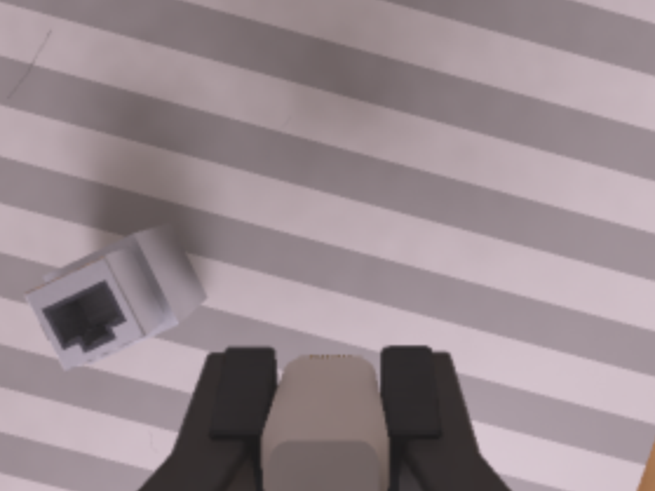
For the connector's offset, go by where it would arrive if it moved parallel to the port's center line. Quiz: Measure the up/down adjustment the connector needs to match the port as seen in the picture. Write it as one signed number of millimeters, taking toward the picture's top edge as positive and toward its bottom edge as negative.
+9.9 mm
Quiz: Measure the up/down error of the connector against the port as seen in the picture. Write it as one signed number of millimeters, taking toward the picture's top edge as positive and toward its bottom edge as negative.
-9.9 mm
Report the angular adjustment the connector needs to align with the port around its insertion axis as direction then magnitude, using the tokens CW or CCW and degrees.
CCW 24
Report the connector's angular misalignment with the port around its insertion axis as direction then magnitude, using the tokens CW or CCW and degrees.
CW 24
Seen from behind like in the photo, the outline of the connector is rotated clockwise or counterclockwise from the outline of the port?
clockwise
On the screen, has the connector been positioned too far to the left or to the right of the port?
It has been positioned too far to the right.
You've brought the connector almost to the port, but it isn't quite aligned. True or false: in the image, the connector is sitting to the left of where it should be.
False
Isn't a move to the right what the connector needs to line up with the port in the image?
No
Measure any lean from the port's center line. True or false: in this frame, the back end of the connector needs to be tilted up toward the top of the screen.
False
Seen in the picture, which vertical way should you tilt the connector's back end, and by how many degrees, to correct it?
Down, 2°
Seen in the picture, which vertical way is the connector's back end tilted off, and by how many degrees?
Up, 2°
